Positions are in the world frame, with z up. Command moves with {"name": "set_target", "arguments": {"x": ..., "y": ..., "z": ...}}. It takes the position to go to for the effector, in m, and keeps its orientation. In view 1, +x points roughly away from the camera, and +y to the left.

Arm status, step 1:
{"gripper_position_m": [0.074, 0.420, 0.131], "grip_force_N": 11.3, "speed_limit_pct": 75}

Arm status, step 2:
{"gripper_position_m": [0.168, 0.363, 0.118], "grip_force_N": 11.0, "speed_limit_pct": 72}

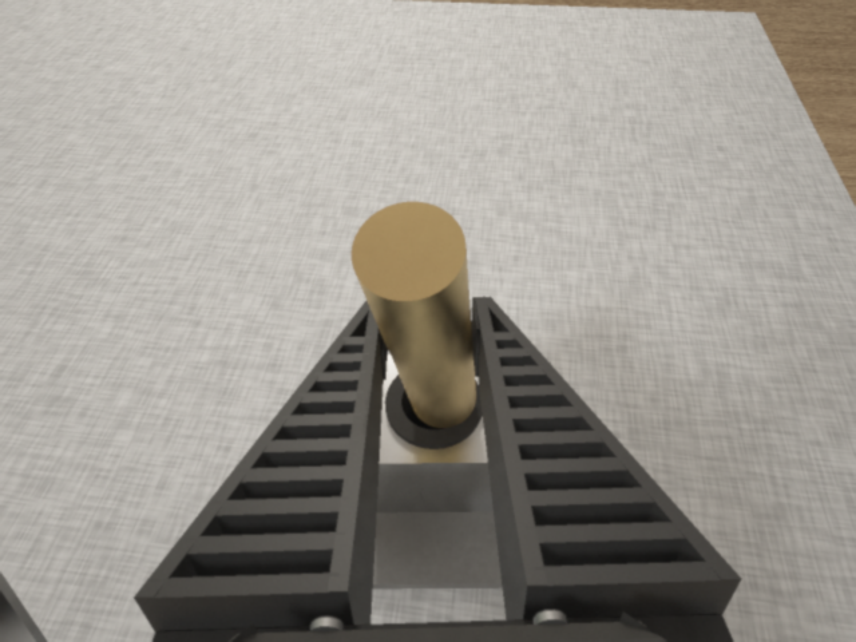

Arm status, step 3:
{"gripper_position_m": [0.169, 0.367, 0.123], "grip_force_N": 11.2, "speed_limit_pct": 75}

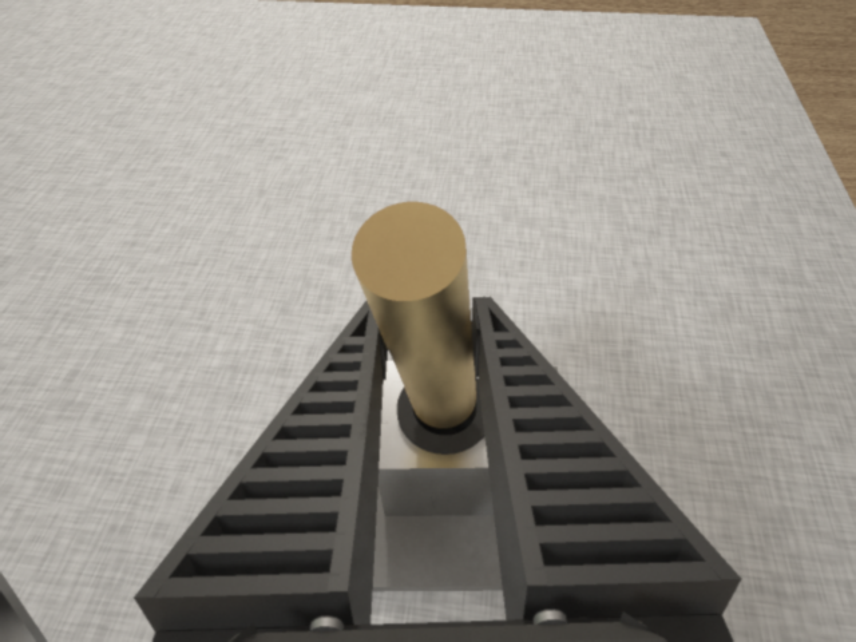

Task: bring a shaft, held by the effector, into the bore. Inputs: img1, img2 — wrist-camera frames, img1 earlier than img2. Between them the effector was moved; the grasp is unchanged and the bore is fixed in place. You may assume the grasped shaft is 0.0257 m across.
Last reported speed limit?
75%

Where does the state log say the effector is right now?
[0.169, 0.367, 0.123]

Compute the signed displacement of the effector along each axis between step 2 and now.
[0.001, 0.004, 0.005]

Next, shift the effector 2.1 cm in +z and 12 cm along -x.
{"name": "set_target", "arguments": {"x": 0.049, "y": 0.367, "z": 0.144}}
